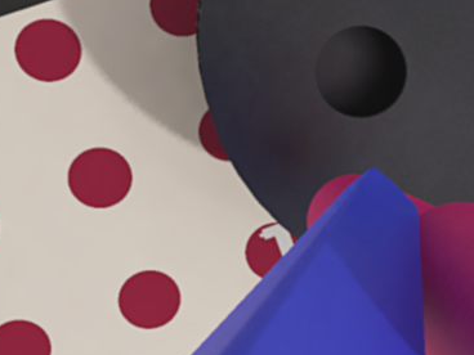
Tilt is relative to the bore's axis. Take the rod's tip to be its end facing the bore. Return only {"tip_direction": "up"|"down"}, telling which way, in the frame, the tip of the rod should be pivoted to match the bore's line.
{"tip_direction": "up"}
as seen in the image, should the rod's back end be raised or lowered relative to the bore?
it should be lowered.
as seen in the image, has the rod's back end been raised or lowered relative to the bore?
it's been raised.
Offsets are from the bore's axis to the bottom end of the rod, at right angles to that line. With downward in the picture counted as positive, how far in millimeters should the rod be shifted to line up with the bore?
-20.5 mm
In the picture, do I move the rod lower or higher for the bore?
Move it higher in the picture.
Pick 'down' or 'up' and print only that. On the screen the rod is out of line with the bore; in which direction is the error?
down
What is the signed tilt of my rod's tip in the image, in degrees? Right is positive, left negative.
-6.5°
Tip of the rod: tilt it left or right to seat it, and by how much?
Right by 6.5°
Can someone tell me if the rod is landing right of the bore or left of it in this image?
It's landing left of it.
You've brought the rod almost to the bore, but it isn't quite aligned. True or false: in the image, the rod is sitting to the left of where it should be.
True
